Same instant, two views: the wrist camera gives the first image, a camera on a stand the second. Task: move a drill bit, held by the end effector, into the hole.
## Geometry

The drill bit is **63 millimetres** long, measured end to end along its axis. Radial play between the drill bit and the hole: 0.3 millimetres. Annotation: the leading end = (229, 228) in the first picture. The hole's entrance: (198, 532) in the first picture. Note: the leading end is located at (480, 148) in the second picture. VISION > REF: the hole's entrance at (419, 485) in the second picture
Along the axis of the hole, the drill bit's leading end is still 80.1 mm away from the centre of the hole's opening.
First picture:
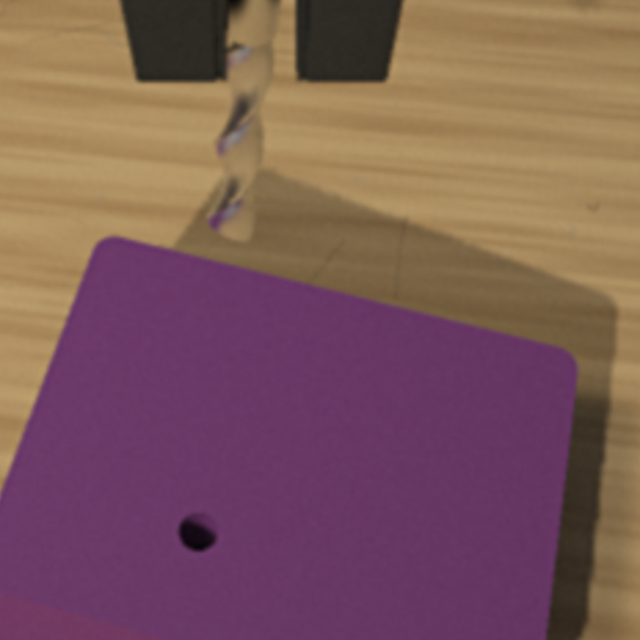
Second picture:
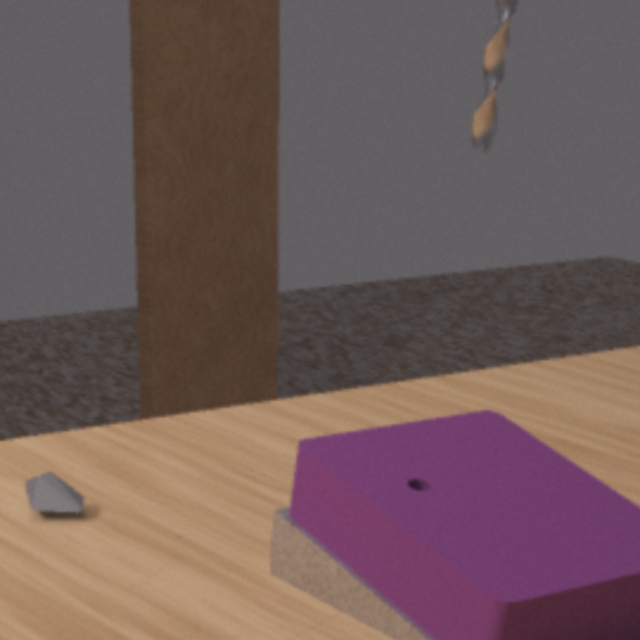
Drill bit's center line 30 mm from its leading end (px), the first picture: (247, 59)
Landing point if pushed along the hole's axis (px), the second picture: (419, 485)
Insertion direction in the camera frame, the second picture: [-0.14, 0.83, 0.54]
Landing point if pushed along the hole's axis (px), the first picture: (198, 531)
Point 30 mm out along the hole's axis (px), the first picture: (208, 436)
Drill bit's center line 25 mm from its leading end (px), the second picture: (502, 26)
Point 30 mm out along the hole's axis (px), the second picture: (440, 367)
